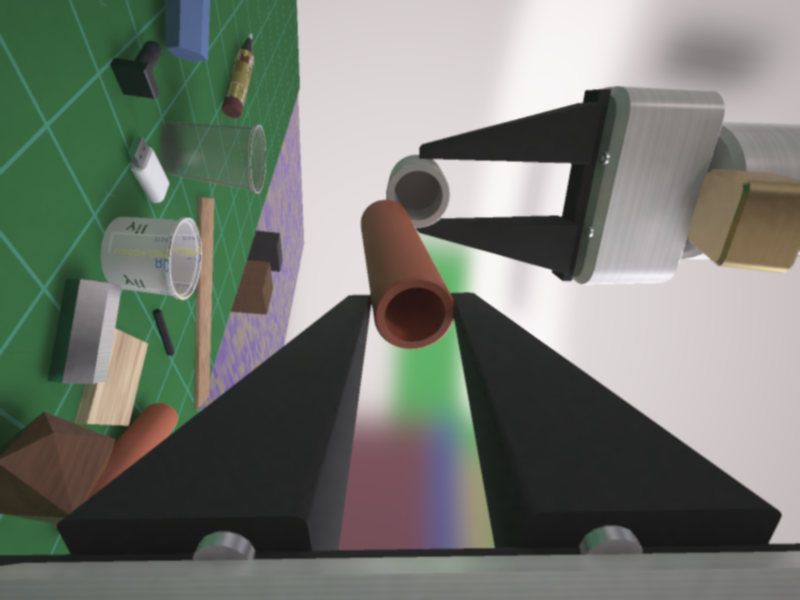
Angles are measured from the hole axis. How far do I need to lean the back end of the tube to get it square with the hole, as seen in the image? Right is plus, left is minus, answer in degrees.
-8°
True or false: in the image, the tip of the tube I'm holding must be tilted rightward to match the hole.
True
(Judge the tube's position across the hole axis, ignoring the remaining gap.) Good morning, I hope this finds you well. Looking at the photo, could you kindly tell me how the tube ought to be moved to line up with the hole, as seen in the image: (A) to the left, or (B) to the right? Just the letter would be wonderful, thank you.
B
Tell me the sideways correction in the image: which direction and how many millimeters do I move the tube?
Right, 14 mm
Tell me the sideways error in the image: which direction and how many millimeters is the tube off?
Left, 14 mm
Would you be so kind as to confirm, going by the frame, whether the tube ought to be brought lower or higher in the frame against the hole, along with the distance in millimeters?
Higher, 11 mm
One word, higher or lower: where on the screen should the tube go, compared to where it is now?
higher
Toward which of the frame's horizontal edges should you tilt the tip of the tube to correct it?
Toward the bottom edge
